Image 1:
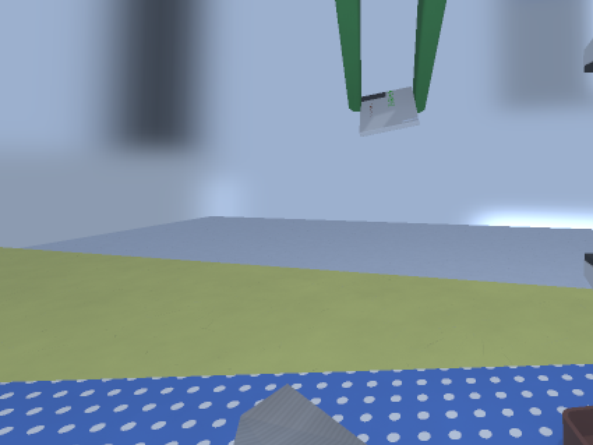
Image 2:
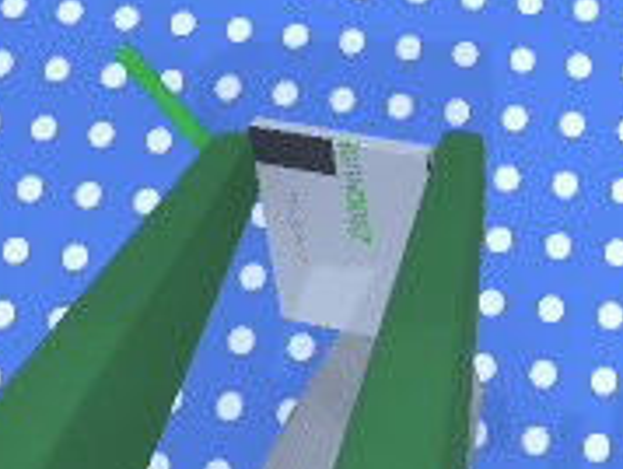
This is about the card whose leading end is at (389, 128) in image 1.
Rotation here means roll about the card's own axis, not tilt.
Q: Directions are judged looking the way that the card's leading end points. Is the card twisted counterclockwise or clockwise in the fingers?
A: Clockwise
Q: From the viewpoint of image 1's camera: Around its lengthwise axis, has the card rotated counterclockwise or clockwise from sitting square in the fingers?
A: Counterclockwise
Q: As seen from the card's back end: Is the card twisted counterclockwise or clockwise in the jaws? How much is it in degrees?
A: 14 degrees clockwise
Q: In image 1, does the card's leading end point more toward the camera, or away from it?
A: Toward
